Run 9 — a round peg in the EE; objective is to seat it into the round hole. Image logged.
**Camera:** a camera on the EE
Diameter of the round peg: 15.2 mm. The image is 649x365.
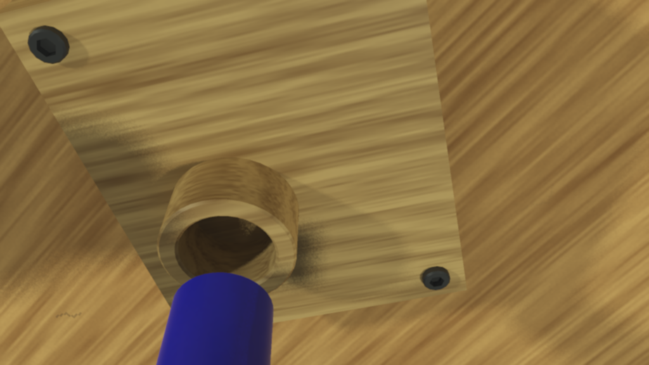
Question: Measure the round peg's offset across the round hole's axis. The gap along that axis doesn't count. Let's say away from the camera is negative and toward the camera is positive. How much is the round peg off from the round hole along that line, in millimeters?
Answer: -4 mm

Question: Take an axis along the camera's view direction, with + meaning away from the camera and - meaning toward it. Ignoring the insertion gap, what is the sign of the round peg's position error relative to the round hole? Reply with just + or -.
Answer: +

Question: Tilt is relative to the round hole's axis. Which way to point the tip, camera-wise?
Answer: Toward the camera.

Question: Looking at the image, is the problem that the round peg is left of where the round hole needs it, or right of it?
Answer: It's right of it.

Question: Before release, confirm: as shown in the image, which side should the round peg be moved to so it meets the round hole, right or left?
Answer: Left

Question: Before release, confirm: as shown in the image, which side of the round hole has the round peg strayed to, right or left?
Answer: Right
